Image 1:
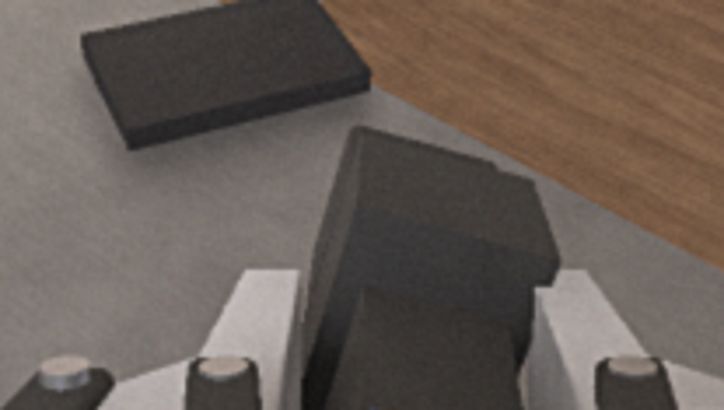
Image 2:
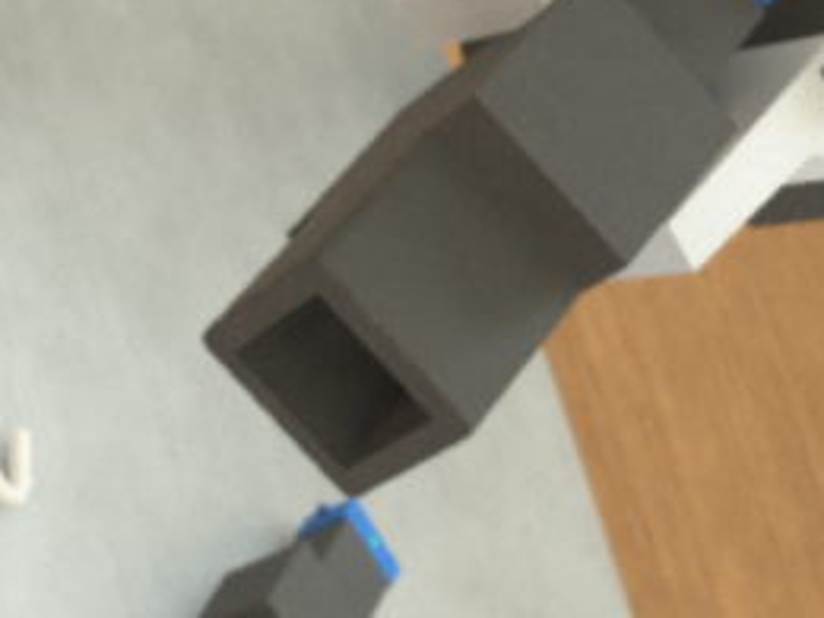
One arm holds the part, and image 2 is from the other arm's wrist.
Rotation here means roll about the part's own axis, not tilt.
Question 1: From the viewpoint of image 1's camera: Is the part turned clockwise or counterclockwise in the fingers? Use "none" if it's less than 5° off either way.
clockwise
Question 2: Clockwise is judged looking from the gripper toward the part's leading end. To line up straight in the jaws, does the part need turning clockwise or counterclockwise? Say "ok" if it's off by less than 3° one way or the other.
counterclockwise
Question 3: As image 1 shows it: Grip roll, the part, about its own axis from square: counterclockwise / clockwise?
clockwise
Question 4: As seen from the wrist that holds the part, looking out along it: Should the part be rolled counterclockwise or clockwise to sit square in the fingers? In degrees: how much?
16° counterclockwise
